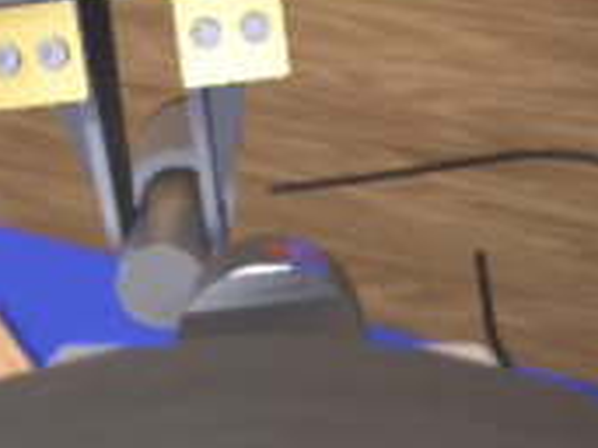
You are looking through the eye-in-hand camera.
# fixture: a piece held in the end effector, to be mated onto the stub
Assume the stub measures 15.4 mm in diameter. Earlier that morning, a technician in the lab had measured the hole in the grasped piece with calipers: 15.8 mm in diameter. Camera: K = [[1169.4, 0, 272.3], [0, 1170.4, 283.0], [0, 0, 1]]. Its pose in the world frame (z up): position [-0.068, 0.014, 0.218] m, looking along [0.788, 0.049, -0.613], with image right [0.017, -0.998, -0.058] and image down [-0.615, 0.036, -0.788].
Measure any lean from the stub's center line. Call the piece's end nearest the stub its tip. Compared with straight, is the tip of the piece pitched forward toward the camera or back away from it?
The tip is pitched back away from the camera.

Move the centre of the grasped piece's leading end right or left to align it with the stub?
Left

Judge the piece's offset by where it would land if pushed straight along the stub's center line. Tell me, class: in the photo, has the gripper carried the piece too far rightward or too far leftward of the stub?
It has carried it too far rightward.

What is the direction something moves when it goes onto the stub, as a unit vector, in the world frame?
[0.97, 0.03, -0.22]

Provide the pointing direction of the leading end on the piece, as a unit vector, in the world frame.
[0.90, 0.04, -0.44]

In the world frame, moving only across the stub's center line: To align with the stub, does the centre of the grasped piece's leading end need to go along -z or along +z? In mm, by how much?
-z, 7.5 mm

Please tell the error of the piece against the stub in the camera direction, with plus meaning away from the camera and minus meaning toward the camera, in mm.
-11.0 mm

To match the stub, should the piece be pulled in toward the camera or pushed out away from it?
Pushed out
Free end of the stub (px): (161, 287)
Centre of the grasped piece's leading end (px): (272, 320)
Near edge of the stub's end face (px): (165, 245)
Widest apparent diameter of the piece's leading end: 176 px
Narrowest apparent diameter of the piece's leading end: 171 px
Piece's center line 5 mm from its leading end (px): (272, 328)
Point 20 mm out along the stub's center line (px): (150, 343)
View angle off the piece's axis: 13°
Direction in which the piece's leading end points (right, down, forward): [0.00, -0.20, 0.98]
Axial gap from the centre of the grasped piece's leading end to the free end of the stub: 29.6 mm
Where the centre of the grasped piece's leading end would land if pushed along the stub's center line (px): (273, 238)
